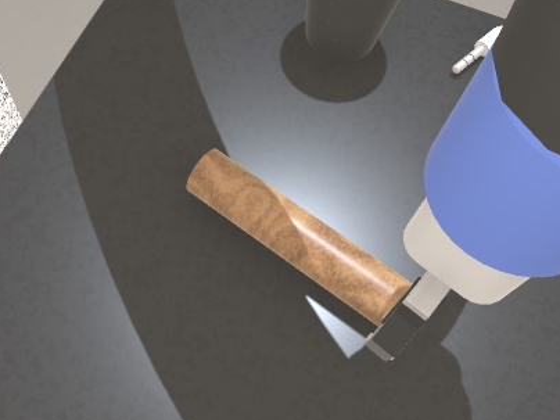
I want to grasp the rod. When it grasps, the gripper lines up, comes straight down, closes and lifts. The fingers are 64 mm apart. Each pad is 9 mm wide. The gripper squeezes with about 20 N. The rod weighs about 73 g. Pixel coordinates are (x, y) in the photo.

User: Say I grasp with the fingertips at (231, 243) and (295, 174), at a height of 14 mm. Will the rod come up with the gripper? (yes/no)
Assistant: yes
